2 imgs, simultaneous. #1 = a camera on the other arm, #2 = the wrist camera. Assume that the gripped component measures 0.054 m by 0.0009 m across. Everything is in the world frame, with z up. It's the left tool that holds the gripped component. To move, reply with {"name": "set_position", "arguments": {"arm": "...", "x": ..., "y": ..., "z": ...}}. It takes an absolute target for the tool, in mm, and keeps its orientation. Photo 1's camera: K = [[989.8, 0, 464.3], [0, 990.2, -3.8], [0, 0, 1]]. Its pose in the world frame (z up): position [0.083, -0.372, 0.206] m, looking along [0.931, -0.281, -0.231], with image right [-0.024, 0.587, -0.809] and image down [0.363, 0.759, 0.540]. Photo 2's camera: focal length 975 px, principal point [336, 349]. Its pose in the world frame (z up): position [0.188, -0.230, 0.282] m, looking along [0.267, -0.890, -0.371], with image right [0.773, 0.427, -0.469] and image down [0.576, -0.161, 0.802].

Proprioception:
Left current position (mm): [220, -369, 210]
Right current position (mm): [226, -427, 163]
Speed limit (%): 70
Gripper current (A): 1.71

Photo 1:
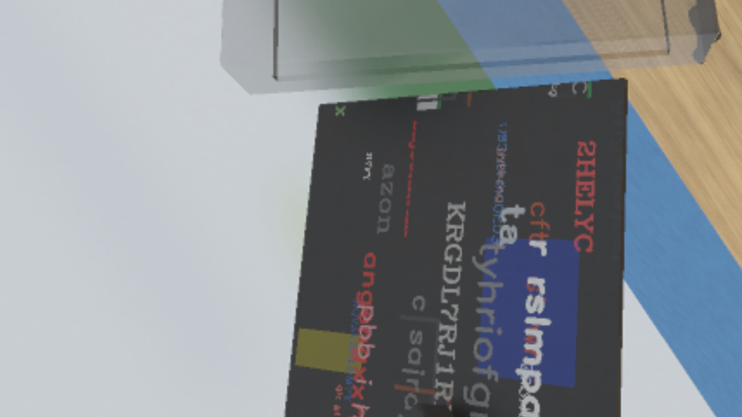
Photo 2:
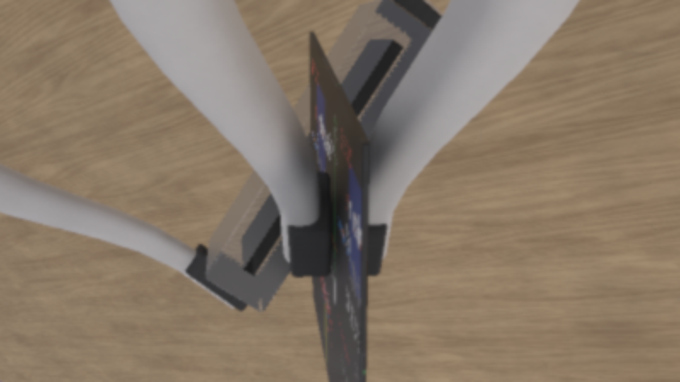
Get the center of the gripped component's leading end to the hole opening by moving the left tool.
{"name": "set_position", "arguments": {"arm": "left", "x": 221, "y": -371, "z": 206}}
